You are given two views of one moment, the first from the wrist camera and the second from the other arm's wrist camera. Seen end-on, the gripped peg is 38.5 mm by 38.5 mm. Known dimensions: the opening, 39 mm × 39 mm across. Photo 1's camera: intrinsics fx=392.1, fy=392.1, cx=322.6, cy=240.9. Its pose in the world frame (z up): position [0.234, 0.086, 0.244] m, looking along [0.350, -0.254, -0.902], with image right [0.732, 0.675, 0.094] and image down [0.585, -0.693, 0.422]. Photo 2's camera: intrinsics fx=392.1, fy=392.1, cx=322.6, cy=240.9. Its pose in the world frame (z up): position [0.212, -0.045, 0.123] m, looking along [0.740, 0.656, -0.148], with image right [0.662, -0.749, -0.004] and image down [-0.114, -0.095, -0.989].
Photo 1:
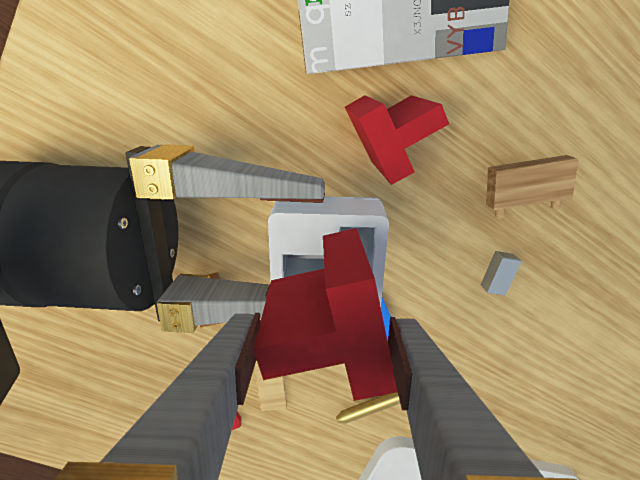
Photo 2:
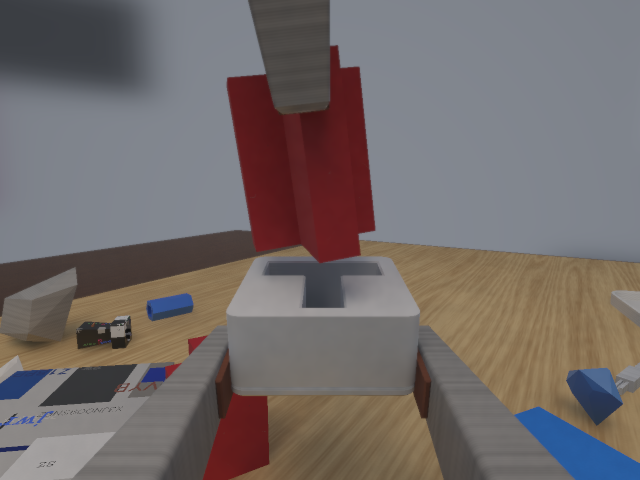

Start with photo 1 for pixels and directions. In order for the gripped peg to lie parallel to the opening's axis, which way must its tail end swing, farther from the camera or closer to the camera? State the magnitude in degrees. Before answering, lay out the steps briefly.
Leading end at [320, 282]
30 mm back along its center line: [321, 318]
If it were straight, that would be at [317, 327]
The difference has a component of 9.0 px closer to the camera
At about 2.4 px/mm, that's 9.0 / 2.4 = 3.8 mm
Its tail end leans asin(3.8 / 30) = 7° that way, so its leading end points farther from the camera
Final answer: Farther, 7°

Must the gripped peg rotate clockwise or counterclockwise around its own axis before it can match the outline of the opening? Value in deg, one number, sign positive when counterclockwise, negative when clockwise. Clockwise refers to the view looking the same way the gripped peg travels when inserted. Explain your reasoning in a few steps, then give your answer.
Across its leading end, its midline runs from [274, 291] to [365, 271]
Matched to the opening, that would run from [273, 281] to [366, 282]
So it's rolled about 14° counterclockwise
Final answer: -14

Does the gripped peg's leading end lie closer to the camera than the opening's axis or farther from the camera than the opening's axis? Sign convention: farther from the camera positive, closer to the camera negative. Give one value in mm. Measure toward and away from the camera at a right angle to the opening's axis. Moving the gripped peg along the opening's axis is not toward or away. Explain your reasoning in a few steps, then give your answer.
Photo 1: leading end at [320, 282], opening at [327, 267]
Photo 2: leading end at [322, 244], opening at [323, 280]
Let g be the gap along the axis, d the offset away from photo 1's camera, and s the offset to the right in photo 1
s ≈ -2.8 mm
In photo 1 it looks 5.8 mm out along the axis: 0.49 g + 0.87 d + 0.01 s = 5.8
In photo 2 it looks 10.7 mm out along the axis: 0.93 g + 0.36 s = 10.7
Solving: g = 12.6 mm, d = -0.4 mm
Final answer: -0.4

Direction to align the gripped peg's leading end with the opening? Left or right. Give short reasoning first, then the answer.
Leading end at [320, 282], opening at [327, 267]
Gap along the axis ≈ 12.5 mm
Pushed straight in, it lands at [320, 267]
Its miss has a component of 6.4 px left
Scale that way ≈ 2.27 px/mm
Offset = 6.4 / 2.27 = 2.8 mm
Final answer: Right
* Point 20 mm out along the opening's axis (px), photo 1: [326, 292]
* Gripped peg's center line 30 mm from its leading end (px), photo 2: [308, 141]
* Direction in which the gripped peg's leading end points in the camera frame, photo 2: [0.13, 0.97, 0.22]
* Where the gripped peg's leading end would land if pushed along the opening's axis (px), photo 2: [322, 283]

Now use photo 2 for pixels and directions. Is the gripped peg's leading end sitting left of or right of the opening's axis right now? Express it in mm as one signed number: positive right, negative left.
-0.3
